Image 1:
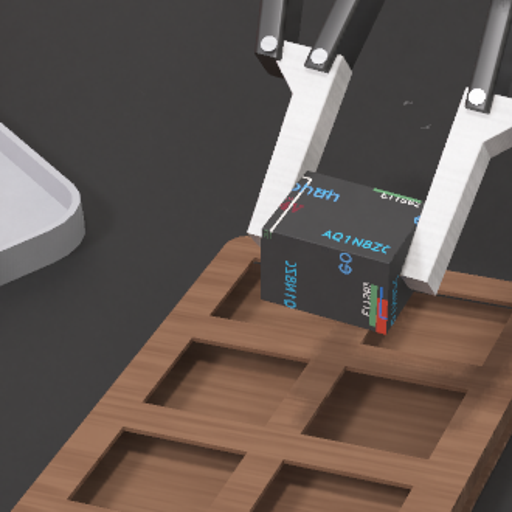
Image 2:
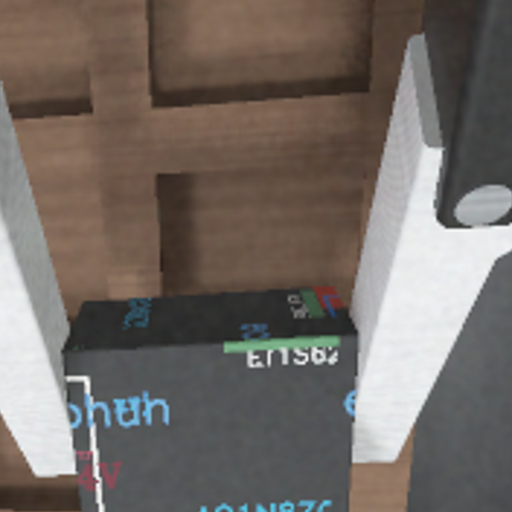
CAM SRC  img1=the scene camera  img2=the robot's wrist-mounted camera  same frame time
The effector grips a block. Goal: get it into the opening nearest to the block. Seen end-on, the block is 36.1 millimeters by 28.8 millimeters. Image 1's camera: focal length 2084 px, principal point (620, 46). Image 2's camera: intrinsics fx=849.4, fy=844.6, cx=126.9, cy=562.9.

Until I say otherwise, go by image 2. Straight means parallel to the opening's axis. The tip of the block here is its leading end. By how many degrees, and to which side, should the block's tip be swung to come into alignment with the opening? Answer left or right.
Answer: 7 degrees, right
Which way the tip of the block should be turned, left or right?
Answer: It should be turned to the right.
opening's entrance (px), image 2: (257, 255)
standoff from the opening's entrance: 49.6 mm
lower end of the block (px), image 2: (209, 388)
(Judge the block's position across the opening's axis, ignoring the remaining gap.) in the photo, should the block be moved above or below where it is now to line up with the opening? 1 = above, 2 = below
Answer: 1
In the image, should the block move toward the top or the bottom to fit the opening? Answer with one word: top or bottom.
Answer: top
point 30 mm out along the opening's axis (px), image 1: (378, 327)
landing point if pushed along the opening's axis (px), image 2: (234, 302)
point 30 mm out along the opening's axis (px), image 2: (247, 295)
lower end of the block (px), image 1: (344, 286)
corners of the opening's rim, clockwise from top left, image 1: (345, 366), (468, 389), (428, 459), (300, 434)
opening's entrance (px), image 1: (385, 411)
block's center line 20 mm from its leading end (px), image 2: (210, 439)
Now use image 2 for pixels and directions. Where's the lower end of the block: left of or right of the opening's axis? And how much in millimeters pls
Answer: left, 3.8 mm
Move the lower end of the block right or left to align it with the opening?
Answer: right
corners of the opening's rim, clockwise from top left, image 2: (155, 174), (365, 161), (355, 332), (164, 336)
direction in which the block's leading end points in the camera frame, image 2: [0.07, -0.52, 0.85]
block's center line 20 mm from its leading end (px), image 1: (346, 227)
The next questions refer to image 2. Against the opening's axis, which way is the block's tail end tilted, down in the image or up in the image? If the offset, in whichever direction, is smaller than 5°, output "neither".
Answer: neither
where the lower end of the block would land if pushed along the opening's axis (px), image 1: (358, 428)
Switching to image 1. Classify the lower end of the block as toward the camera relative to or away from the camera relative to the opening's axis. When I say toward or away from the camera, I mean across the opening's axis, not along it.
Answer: toward
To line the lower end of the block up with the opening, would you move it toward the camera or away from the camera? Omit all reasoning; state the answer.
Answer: away
